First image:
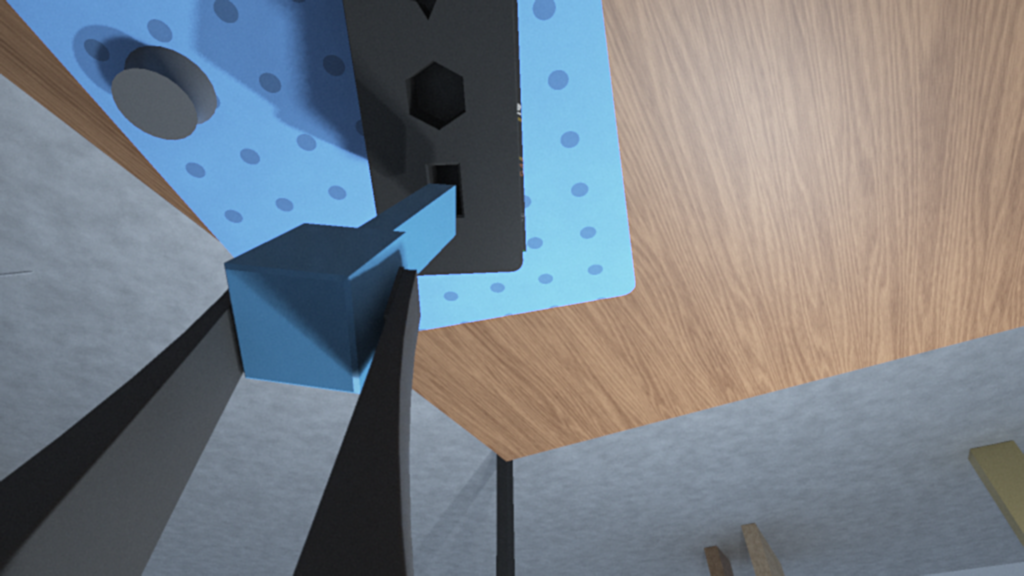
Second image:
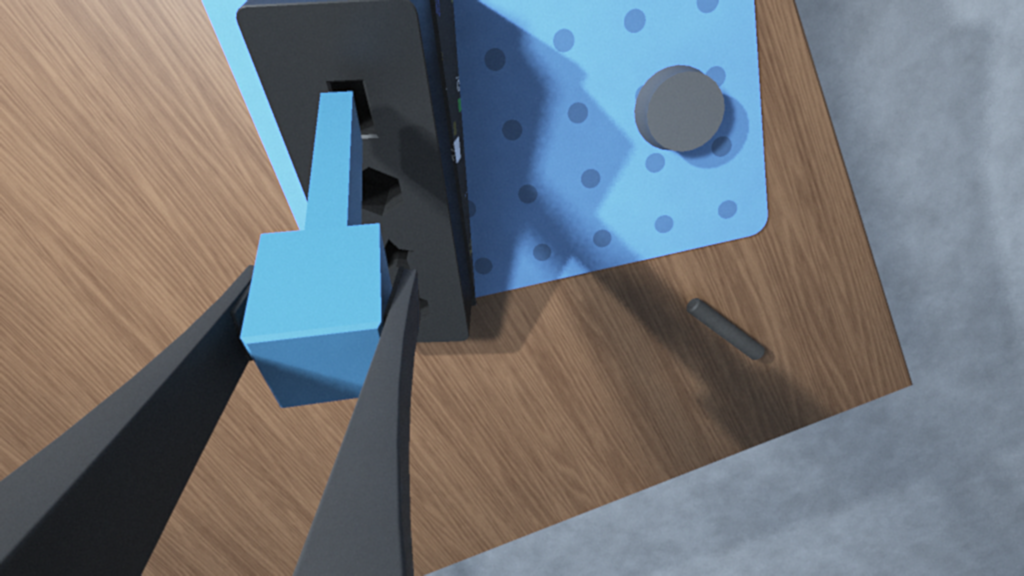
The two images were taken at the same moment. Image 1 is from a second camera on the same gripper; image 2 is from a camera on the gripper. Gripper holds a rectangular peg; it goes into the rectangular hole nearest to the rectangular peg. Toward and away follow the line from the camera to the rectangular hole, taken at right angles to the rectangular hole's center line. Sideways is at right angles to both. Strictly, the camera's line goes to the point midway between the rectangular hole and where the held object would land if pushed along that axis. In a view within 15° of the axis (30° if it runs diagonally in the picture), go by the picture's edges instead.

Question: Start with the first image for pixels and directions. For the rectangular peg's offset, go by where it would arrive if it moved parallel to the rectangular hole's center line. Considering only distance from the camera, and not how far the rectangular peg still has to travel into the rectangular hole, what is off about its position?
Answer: It is too far from the camera
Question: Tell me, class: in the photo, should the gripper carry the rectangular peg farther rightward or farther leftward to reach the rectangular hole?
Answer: It should carry it farther leftward.
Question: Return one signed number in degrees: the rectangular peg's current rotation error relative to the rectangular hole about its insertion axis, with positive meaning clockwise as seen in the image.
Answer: 4
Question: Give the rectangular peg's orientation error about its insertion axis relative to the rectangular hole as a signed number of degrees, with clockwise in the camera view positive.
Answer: 4°
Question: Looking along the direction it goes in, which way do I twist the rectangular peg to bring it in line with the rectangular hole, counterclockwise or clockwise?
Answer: Twist it 4° counterclockwise.
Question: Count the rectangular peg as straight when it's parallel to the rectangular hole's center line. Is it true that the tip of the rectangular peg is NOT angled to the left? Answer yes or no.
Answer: yes
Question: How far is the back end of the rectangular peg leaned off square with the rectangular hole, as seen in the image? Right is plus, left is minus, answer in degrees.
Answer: -10°
